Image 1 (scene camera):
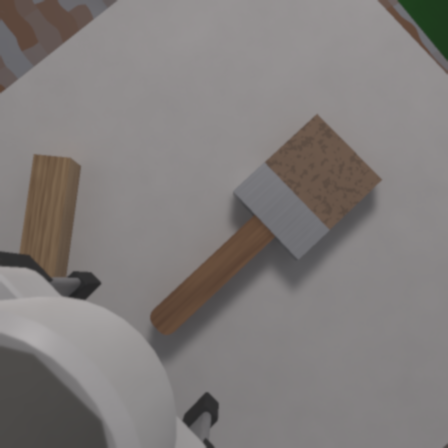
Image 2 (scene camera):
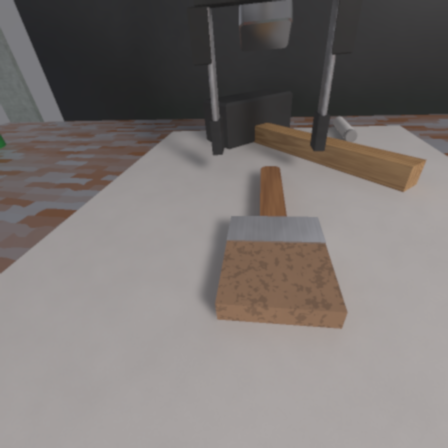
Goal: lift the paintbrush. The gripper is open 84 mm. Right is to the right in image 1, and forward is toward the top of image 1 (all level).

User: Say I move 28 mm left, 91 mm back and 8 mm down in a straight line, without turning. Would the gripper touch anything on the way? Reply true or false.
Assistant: true
